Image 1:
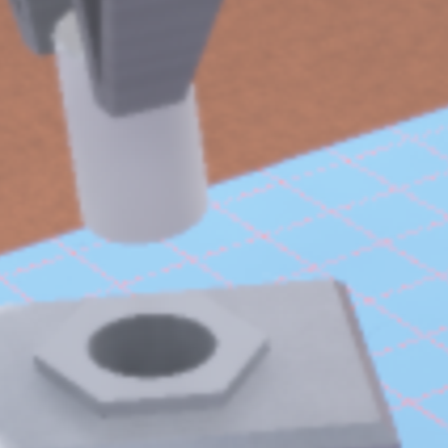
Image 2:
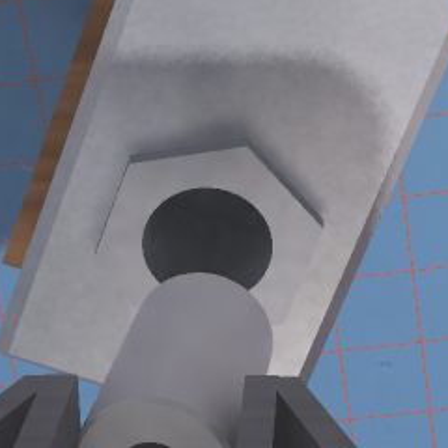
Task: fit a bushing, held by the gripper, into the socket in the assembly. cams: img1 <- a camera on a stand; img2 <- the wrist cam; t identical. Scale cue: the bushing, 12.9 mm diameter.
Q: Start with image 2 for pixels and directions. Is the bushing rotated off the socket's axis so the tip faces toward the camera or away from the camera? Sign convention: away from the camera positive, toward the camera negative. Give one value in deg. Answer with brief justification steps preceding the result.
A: If it were straight, the bushing would be seen about 35° from end-on
It's seen about 29° from end-on
Its back end leans 35 - 29 = 6° toward the camera, so its tip points away from the camera
Answer: 6

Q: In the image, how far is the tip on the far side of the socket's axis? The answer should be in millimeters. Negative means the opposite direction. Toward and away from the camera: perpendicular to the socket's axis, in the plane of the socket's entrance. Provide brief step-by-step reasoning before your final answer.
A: Image 2: tip at [202, 339], socket at [207, 246]
Image 1: tip at [145, 207], socket at [151, 345]
Let g be the gap along the axis, d the offset away from image 2's camera, and s the offset to the right in image 2
s ≈ 0.9 mm
In image 2 it looks 8.2 mm out along the axis: 0.53 g + 0.85 d - 0.01 s = 8.2
In image 1 it looks 13.7 mm out along the axis: 0.87 g + 0.13 d + 0.47 s = 13.7
Solving: g = 15.2 mm, d = 0.2 mm
Answer: 0.2

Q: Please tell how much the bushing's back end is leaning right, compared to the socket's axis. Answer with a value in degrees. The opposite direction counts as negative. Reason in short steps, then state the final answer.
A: Tip at [202, 339]
10 mm back along its center line: [181, 397]
If it were straight, that would be at [192, 411]
The difference has a component of 12.2 px left
At about 11.93 px/mm, that's 12.2 / 11.93 = 1.0 mm
Its back end leans asin(1.0 / 10) = 6° that way, so its tip points right
Answer: -6
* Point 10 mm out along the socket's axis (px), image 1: [147, 257]
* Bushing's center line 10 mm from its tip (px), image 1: [133, 124]
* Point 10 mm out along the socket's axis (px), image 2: [198, 302]
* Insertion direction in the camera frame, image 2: [0.00, -0.29, 0.96]
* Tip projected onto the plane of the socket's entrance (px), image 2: [215, 249]
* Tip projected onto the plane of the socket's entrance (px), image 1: [151, 340]

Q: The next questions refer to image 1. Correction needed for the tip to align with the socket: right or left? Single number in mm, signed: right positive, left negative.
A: 0.0

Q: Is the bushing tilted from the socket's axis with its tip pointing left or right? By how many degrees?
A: 5° right

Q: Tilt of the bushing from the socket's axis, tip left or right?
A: Right
